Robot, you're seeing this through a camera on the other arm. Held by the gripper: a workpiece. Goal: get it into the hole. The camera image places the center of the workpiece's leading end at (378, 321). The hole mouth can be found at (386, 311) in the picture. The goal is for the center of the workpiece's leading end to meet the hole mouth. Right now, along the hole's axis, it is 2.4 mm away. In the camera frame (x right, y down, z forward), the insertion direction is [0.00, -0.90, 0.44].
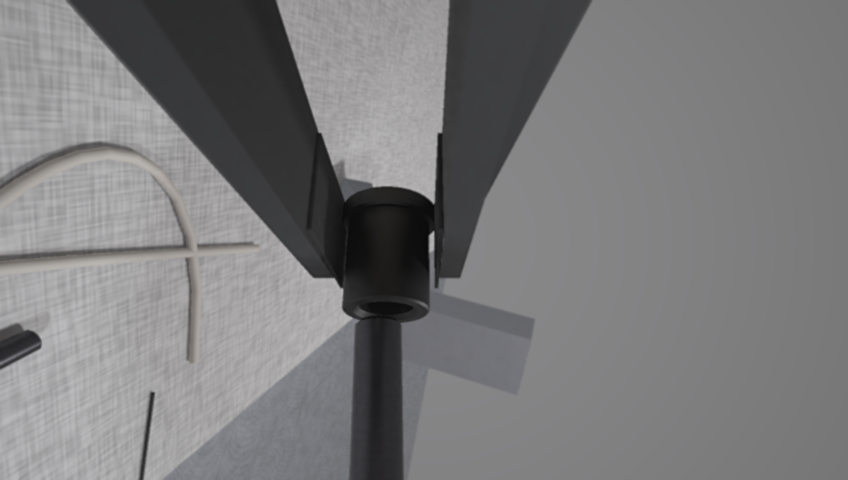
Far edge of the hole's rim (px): (385, 319)
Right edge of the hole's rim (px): (413, 312)
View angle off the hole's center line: 73 degrees
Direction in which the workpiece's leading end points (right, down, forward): [-0.04, -0.87, 0.49]
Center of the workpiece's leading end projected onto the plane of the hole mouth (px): (378, 310)
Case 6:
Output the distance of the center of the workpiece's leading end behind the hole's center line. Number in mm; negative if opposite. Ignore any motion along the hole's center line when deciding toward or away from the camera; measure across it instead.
-1.0
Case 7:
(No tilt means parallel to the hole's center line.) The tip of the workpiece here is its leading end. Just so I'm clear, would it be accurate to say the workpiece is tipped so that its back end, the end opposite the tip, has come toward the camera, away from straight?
Yes
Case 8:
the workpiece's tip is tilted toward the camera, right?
no
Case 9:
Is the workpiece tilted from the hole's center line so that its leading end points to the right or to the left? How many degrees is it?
Left, 2 degrees
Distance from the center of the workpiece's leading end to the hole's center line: 1.8 mm
